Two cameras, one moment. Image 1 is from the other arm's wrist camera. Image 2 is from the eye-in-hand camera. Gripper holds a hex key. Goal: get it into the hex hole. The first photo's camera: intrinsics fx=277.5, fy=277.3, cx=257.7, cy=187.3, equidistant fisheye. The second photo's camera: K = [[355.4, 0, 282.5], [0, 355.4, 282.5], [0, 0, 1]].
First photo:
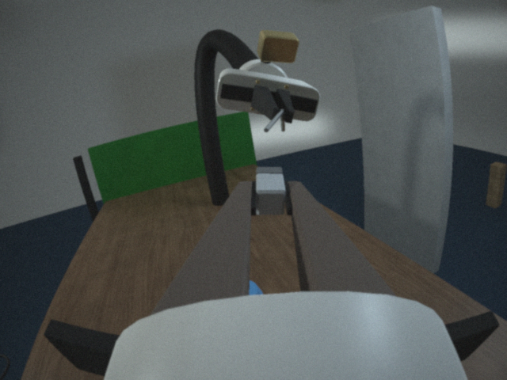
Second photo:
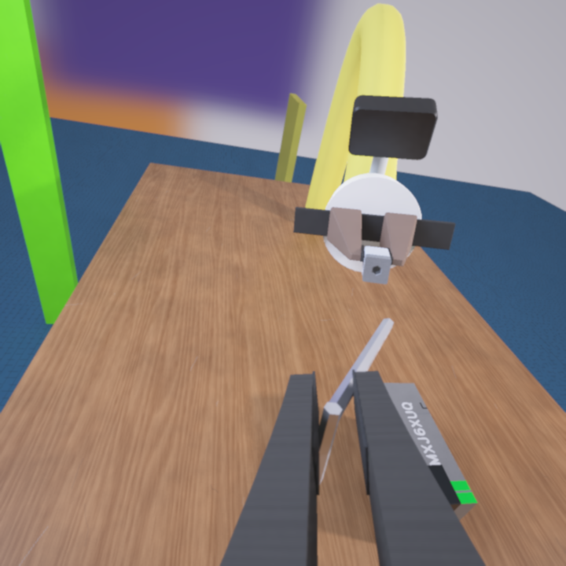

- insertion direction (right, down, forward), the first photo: [0.00, 0.51, -0.86]
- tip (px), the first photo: [266, 130]
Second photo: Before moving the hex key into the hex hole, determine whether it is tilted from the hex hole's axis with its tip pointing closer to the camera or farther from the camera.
farther
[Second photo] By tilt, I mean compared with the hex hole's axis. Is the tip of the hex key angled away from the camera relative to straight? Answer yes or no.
yes
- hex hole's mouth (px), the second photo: [376, 270]
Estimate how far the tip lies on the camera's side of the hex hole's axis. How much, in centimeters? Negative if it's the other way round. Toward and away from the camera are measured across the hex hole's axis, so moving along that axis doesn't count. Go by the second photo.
0.33
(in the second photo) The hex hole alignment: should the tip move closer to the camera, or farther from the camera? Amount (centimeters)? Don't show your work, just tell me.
farther, 0.33 cm
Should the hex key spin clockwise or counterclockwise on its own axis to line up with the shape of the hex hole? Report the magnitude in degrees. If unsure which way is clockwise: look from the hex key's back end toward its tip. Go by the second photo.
Can't tell exactly from this view: probably between 5 deg clockwise and 28 deg counterclockwise. I'd look again from closer, or from another side.
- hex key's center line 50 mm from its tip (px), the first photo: [280, 113]
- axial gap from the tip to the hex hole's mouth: 6.99 cm
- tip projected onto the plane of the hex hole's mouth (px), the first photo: [269, 173]
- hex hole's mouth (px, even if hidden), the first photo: [268, 178]
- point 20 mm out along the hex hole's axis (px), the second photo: [378, 283]
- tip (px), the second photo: [388, 323]
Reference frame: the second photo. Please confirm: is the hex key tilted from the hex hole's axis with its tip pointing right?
yes
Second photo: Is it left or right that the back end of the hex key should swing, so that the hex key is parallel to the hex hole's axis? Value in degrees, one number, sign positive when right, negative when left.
16
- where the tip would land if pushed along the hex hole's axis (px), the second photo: [377, 264]
